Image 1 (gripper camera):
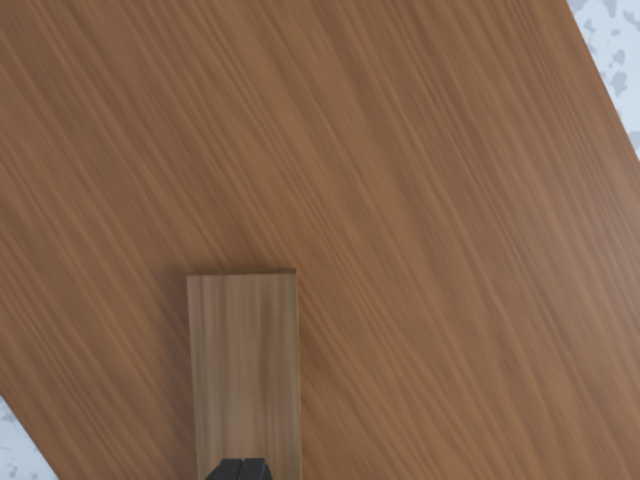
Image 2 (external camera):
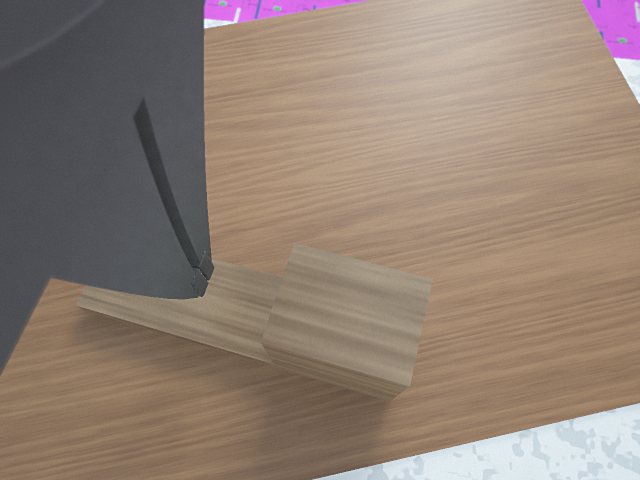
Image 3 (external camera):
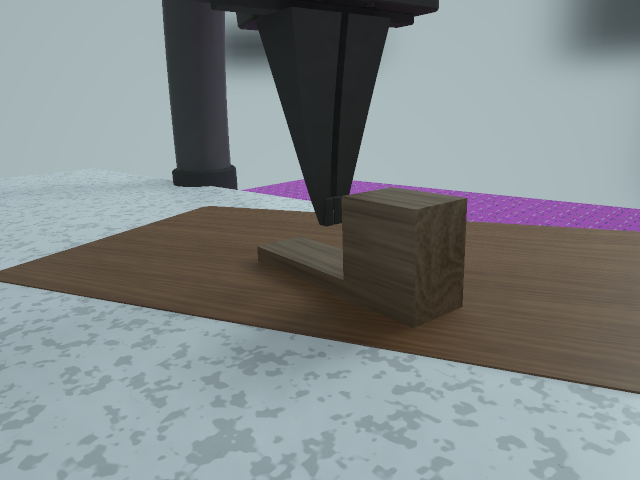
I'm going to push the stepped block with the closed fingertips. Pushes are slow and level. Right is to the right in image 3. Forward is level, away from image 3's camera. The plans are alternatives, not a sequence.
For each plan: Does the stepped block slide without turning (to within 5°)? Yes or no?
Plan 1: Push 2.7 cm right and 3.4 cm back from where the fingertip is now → Yes
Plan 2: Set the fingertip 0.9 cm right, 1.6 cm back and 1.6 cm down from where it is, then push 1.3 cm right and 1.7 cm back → Yes
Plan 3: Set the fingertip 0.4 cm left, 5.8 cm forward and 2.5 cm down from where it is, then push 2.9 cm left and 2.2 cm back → No
